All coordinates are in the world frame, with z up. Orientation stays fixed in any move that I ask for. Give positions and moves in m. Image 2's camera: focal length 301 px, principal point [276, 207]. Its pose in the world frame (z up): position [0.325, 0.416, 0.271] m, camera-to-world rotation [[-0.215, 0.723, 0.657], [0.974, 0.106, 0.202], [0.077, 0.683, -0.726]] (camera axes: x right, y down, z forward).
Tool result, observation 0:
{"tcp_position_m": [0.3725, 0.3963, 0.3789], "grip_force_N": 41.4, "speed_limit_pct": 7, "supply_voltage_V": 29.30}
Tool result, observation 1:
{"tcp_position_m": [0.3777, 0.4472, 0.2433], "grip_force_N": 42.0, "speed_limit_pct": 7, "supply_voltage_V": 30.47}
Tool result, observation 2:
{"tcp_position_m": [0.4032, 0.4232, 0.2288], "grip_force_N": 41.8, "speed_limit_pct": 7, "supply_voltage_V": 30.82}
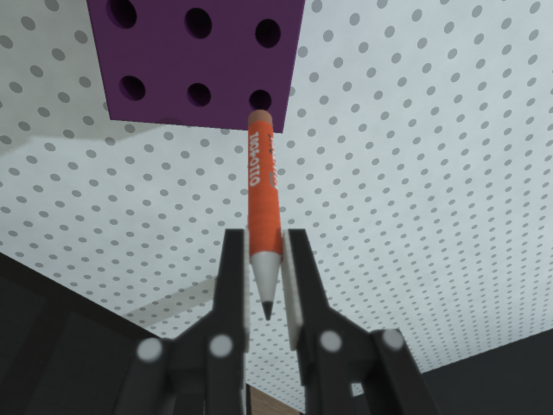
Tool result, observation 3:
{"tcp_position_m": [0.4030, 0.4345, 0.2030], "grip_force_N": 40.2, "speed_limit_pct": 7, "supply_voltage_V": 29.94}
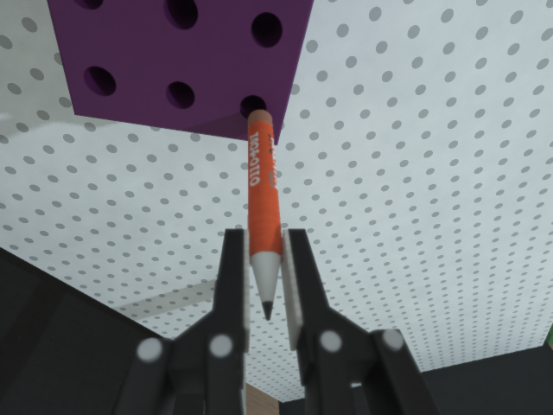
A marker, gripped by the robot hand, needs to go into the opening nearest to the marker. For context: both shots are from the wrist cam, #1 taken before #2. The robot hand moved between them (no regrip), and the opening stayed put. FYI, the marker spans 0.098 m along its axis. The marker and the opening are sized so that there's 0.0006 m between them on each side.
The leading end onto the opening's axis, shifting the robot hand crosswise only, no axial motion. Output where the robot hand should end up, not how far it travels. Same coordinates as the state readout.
[0.3985, 0.4304, 0.2030]
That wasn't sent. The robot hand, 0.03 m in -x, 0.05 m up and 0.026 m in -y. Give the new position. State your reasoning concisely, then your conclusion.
Now at [0.4030, 0.4345, 0.2030]
Move by [-0.0300, -0.0260, 0.0500]
x: 0.4030 - 0.0300 = 0.3730
y: 0.4345 - 0.0260 = 0.4085
z: 0.2030 + 0.0500 = 0.2530
=> [0.3730, 0.4085, 0.2530]
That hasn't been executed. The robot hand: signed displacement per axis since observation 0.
[0.0305, 0.0382, -0.1759]
